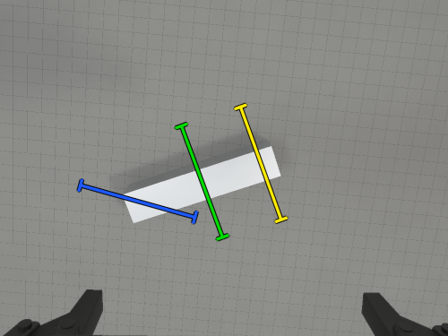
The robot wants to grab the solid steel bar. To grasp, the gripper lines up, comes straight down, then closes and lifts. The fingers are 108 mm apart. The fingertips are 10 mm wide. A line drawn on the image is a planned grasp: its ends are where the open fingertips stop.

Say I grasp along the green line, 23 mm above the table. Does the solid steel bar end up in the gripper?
Yes.
